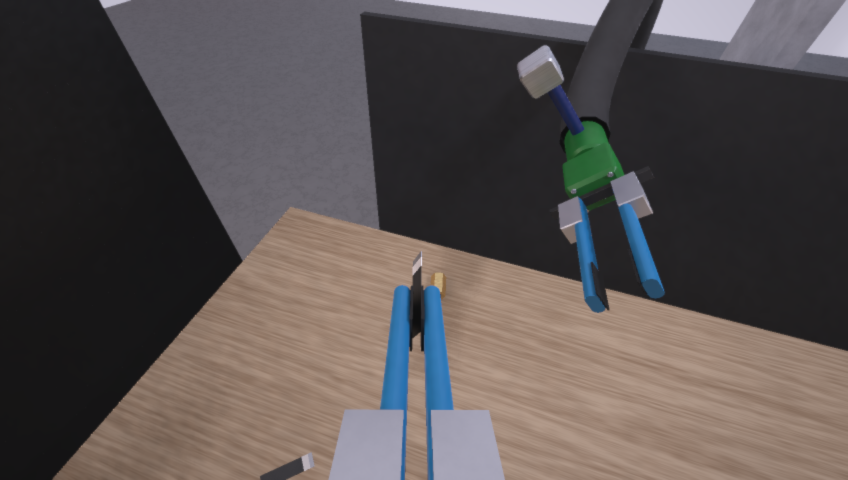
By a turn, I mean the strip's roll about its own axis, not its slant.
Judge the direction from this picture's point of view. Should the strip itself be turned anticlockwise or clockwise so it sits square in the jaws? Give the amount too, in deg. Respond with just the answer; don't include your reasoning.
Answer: 21 deg anticlockwise
